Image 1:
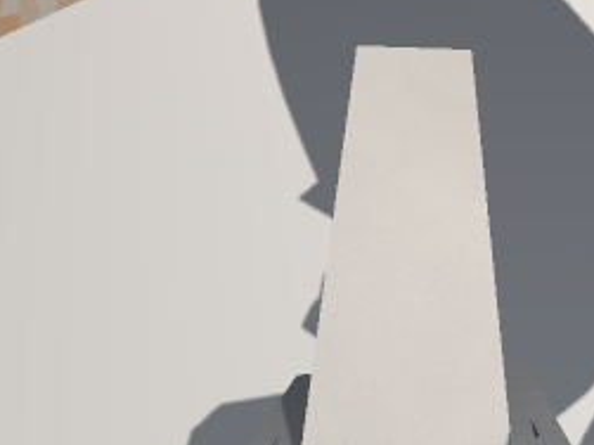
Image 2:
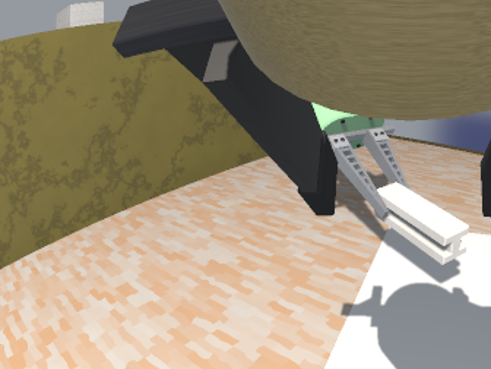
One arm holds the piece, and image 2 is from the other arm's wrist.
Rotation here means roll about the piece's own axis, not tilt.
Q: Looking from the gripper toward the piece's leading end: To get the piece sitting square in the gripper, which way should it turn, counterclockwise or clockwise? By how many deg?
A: 6 degrees counterclockwise
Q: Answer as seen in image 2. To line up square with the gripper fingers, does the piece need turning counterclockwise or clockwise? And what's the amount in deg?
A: 6 degrees clockwise
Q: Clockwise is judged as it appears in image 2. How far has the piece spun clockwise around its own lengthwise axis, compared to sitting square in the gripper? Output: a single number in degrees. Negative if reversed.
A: -6
